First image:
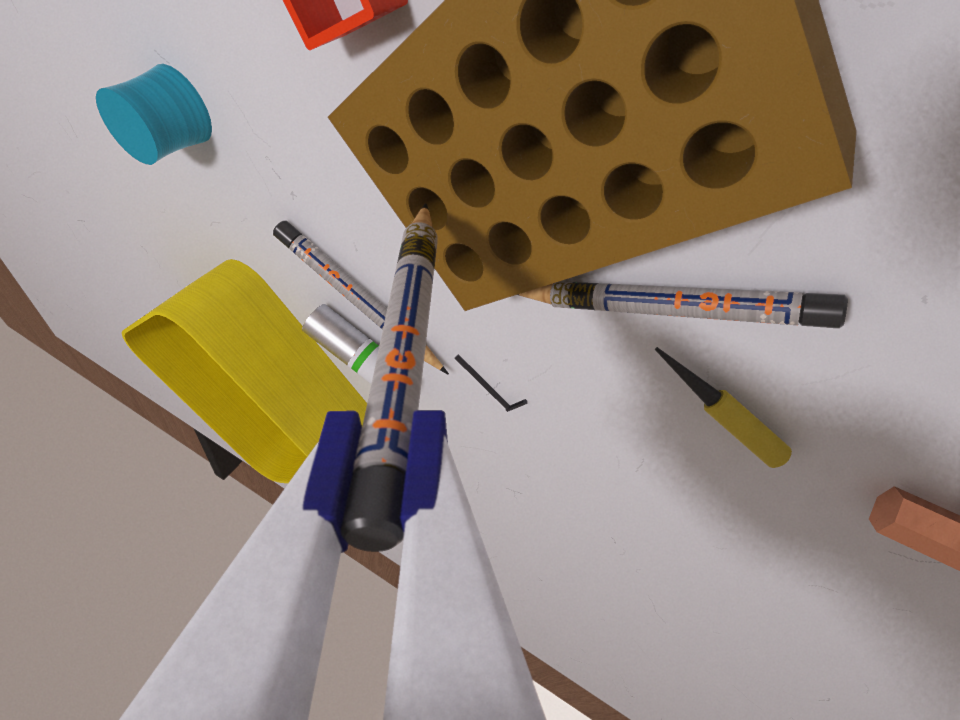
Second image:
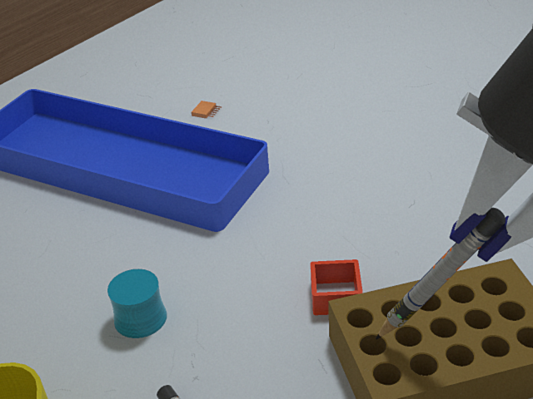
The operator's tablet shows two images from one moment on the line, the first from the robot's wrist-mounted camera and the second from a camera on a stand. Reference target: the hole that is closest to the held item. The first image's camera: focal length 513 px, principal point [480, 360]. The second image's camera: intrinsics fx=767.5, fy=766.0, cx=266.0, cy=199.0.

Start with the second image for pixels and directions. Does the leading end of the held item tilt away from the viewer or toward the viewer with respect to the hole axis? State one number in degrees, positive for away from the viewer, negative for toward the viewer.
4
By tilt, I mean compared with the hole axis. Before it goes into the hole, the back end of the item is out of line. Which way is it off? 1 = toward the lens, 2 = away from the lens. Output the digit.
1
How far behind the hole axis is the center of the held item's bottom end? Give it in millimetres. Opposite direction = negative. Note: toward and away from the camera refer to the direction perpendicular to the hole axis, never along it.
2.9
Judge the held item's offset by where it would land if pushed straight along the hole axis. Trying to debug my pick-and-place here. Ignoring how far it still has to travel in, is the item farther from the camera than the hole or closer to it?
Farther
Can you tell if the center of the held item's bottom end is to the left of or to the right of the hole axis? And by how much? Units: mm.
1.9 mm right
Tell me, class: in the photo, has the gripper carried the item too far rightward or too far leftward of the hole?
It has carried it too far rightward.
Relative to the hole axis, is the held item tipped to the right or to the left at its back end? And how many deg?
28° right
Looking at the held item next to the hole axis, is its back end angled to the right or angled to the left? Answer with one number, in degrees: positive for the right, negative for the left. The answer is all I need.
28
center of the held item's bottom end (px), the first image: [425, 204]
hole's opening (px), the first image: [426, 210]
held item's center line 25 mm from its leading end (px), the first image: [419, 243]
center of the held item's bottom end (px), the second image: [376, 338]
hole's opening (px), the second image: [372, 344]
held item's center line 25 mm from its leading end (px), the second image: [398, 316]
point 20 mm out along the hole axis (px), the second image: [373, 321]
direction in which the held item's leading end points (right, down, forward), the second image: [-0.40, 0.63, 0.66]
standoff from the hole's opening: 1.8 mm
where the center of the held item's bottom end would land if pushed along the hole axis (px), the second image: [376, 340]
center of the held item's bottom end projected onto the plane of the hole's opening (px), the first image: [428, 202]
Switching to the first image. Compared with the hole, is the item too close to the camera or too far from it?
Too close
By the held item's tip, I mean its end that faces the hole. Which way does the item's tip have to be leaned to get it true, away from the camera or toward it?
Toward
